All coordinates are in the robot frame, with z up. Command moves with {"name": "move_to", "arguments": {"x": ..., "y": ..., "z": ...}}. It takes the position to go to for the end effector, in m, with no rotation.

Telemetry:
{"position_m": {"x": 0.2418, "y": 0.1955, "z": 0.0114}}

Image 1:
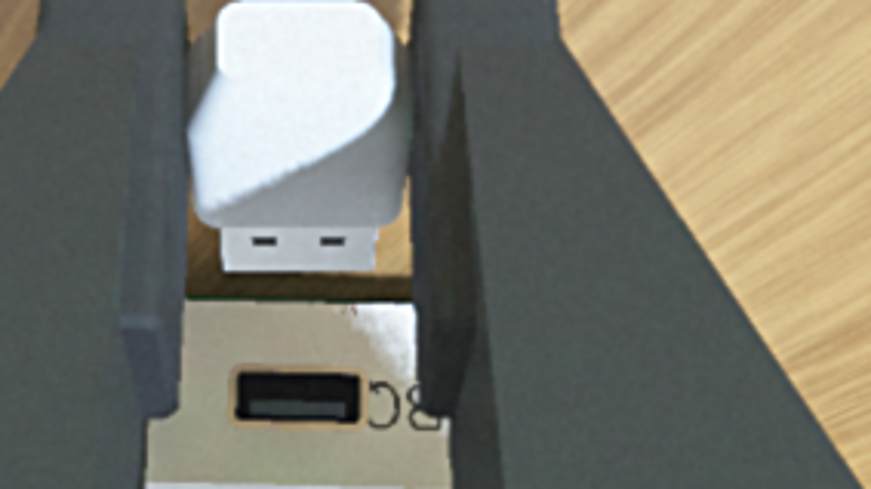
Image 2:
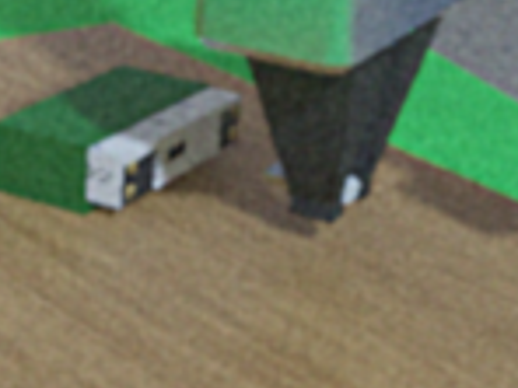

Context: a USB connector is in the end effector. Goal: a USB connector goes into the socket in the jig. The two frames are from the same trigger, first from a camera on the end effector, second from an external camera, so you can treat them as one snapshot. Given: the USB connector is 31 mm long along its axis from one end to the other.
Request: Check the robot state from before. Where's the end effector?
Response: {"x": 0.2418, "y": 0.1955, "z": 0.0114}
